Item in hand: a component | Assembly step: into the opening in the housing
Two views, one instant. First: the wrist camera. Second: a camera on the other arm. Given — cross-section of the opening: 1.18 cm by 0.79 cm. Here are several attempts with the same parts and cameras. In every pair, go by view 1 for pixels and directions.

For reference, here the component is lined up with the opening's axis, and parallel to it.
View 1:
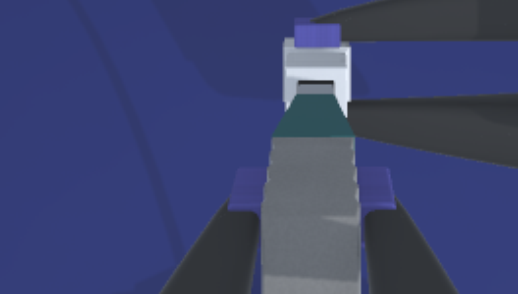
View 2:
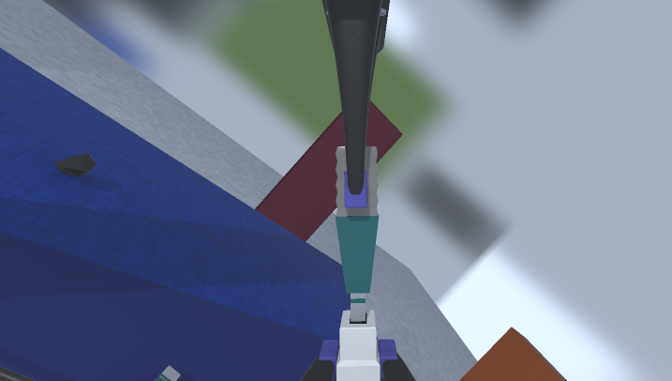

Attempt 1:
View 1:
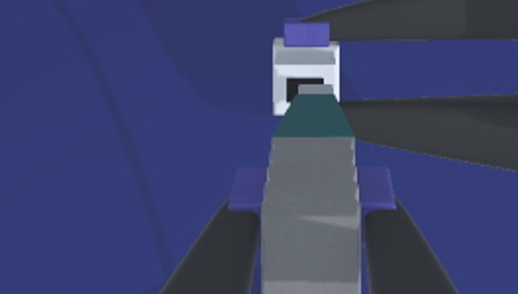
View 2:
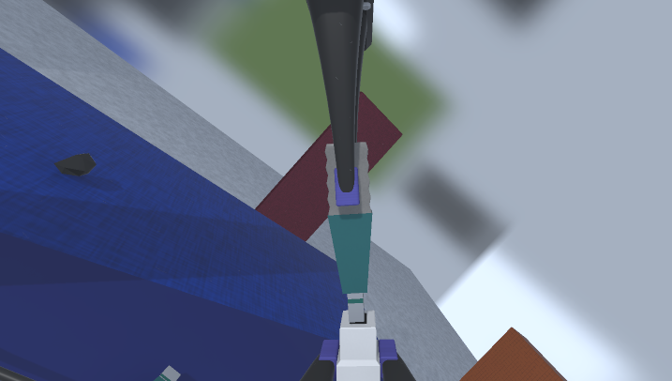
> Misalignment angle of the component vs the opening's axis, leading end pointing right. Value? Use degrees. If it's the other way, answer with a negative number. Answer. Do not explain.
0
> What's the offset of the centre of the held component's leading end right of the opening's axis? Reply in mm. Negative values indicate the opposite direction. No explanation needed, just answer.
4
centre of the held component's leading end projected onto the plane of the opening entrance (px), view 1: (316, 91)
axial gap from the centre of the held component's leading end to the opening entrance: 2 mm

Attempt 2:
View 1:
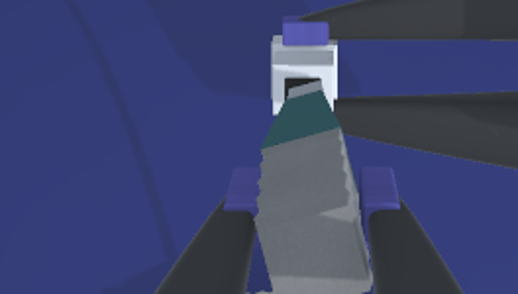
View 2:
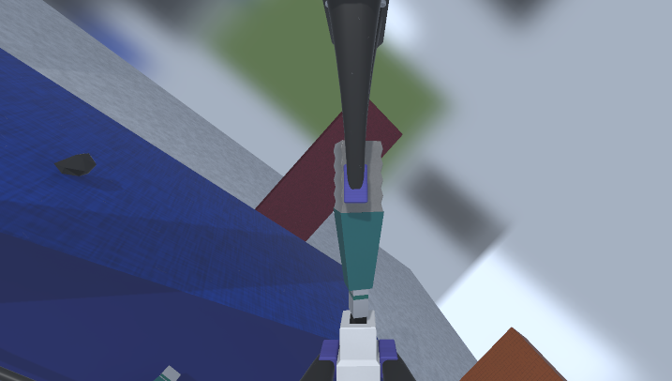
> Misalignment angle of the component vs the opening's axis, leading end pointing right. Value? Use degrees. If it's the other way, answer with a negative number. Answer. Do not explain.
-3
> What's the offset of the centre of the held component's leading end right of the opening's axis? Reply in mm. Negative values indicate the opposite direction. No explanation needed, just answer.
1
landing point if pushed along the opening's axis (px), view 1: (307, 90)
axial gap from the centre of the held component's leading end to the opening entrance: 3 mm

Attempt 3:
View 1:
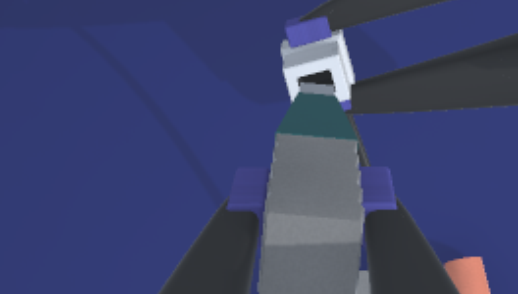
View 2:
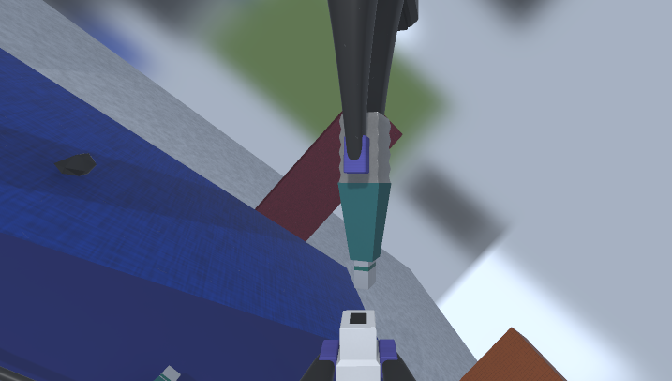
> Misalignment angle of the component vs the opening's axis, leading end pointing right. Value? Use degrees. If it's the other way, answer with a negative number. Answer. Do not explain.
-1
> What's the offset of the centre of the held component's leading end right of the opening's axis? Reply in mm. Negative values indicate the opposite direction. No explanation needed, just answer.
0
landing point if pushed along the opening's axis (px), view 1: (317, 74)
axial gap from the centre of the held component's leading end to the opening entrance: 15 mm

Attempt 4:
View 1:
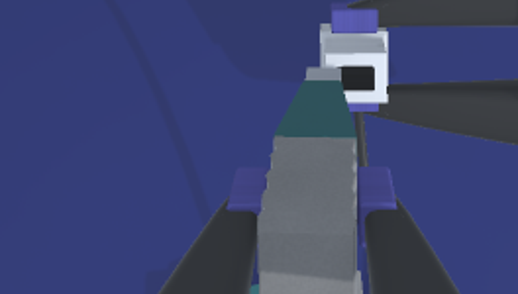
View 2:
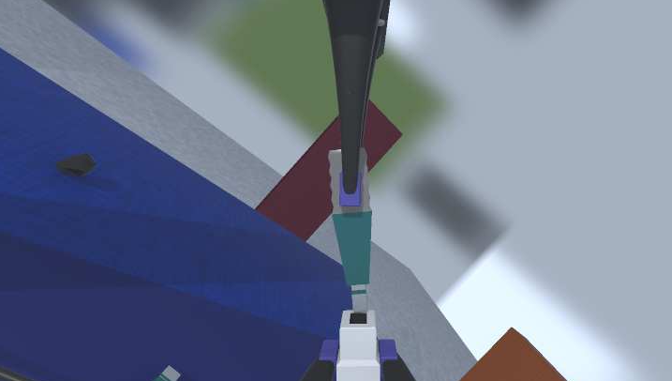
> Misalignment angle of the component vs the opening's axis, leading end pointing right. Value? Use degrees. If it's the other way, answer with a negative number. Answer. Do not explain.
2
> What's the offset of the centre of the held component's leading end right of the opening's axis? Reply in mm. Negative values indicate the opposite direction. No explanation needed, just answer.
-10
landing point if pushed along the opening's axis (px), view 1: (324, 76)
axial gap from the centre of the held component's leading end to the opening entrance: 1 mm
